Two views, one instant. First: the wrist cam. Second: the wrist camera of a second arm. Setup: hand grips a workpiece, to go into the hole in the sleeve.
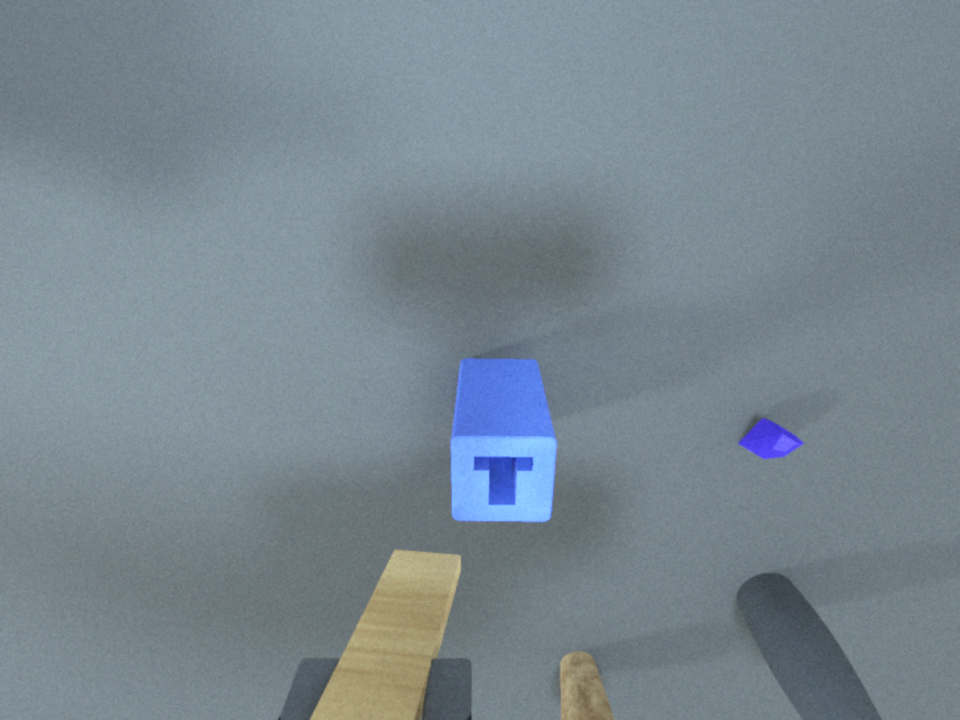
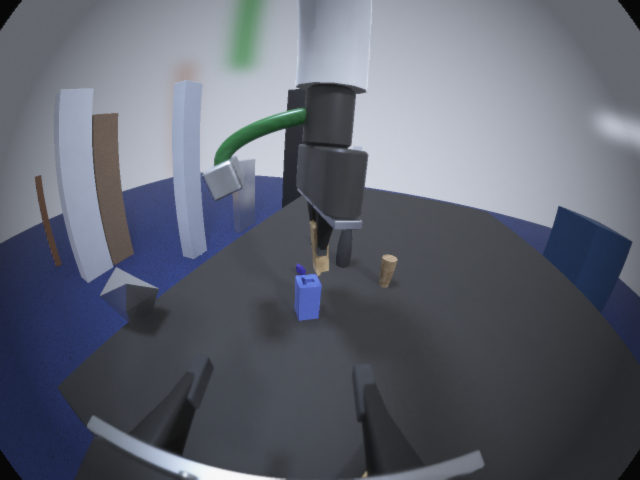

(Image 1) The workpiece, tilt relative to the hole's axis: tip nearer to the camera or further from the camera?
further

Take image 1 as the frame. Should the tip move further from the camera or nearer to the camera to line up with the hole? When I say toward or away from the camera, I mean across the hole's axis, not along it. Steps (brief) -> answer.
Image 1: tip at [428, 579], hole at [502, 481]
Image 2: tip at [321, 270], hole at [308, 280]
Let g be the gap along the axis, d the offset away from image 1's camera, and s the offset to the right in image 1
s ≈ -15.5 mm
In image 1 it looks 19.3 mm out along the axis: 0.59 g + 0.8 d + 0.08 s = 19.3
In image 2 it looks 11.0 mm out along the axis: 0.83 g + 0.12 d + 0.54 s = 11.0
Solving: g = 22.0 mm, d = 9.5 mm
=> nearer

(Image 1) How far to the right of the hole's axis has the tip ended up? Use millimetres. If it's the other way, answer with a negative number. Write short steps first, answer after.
Tip at [428, 579], hole at [502, 481]
Gap along the axis ≈ 21.7 mm
Pushed straight in, it lands at [437, 510]
Its miss has a component of 63.5 px to the left
Scale that way ≈ 4.1 px/mm
Offset = 63.5 / 4.1 = 15.5 mm
=> -15.5

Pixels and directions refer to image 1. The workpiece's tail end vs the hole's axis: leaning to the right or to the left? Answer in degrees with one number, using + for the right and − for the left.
-7
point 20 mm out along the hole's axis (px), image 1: [505, 540]
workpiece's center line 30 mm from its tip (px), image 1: [383, 707]
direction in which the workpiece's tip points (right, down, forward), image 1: [0.12, -0.23, 0.96]
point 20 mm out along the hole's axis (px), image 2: [309, 264]
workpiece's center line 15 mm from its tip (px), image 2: [321, 258]
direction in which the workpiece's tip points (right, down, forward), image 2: [0.05, 0.84, 0.54]
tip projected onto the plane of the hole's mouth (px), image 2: [320, 288]

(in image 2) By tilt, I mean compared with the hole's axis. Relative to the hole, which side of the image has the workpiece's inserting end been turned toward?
Right

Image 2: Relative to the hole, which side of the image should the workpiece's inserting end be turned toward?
Left
